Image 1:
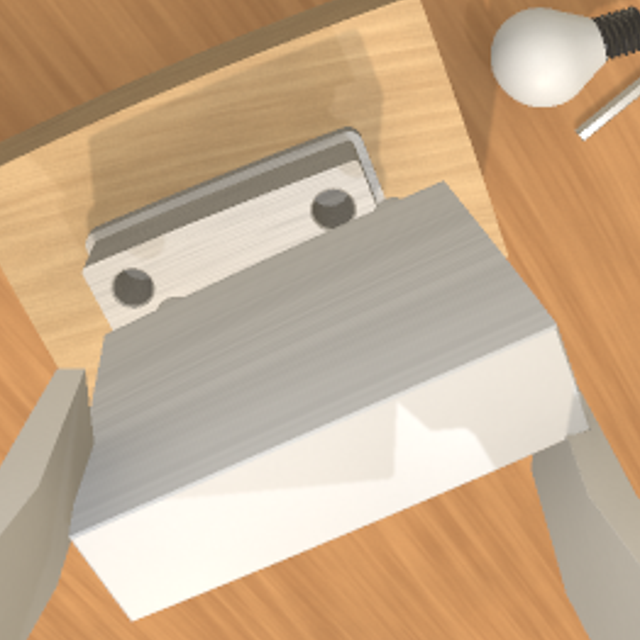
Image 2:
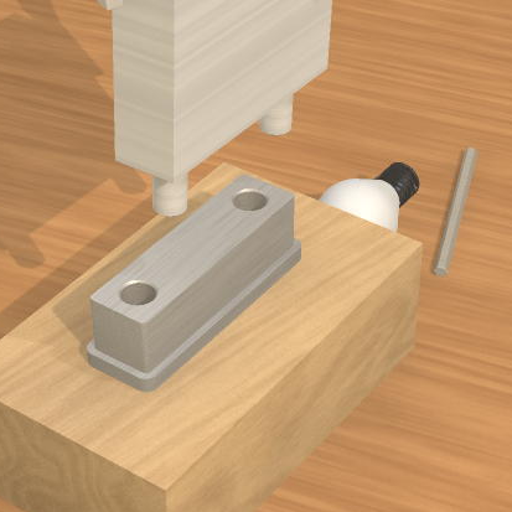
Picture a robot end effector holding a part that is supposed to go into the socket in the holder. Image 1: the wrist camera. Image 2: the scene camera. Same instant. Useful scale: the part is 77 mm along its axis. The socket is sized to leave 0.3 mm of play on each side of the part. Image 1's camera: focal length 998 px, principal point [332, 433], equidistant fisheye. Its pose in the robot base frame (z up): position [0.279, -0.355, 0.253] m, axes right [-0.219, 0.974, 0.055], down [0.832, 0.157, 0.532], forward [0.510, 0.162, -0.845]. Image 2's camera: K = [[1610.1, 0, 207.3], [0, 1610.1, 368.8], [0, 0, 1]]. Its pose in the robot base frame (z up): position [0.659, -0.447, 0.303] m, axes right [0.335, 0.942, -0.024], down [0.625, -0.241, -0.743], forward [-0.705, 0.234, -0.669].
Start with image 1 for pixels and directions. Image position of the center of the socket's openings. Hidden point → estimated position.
[230, 249]
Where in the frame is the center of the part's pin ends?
[283, 264]
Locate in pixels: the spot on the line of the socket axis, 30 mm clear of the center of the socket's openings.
[225, 308]
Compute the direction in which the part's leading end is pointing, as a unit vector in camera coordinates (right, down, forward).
[-0.12, -0.51, 0.85]
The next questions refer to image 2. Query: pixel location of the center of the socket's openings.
[196, 244]
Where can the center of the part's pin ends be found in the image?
[224, 167]
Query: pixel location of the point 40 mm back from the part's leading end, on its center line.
[228, 18]
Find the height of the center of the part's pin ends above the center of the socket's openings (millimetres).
17.2 mm
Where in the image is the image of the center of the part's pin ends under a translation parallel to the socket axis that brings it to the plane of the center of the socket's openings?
[225, 223]
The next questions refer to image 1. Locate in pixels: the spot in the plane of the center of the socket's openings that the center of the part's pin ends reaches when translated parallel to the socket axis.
[282, 233]
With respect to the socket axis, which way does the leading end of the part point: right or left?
left
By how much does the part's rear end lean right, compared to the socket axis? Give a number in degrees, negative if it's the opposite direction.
4
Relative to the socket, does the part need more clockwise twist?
Yes.
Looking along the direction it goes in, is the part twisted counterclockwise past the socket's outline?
Yes.
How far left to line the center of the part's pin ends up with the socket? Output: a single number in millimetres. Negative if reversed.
10.6
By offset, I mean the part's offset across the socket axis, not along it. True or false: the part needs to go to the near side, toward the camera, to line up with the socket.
False
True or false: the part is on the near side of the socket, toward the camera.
True
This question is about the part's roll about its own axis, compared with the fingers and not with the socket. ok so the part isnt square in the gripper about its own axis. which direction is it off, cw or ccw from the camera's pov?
ccw
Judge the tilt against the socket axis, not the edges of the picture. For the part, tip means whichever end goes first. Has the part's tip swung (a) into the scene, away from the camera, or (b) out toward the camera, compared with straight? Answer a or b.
a
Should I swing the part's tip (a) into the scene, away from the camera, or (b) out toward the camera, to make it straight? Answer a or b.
b
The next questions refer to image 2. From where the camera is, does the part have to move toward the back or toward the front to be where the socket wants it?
front
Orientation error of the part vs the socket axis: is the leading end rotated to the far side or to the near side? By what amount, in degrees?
near side, 3°
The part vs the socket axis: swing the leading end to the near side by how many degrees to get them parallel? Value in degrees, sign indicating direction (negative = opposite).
-3
